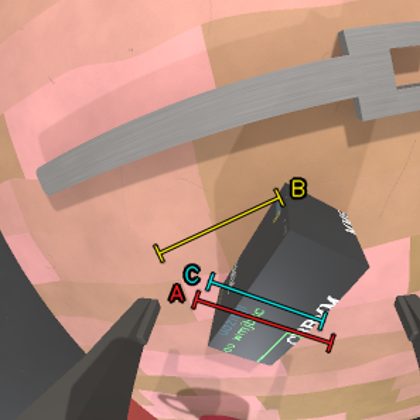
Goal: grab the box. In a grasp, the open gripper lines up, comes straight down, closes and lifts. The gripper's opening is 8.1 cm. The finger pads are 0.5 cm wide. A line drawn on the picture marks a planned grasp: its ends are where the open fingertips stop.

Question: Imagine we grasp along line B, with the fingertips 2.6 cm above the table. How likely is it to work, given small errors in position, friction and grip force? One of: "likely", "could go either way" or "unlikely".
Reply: unlikely
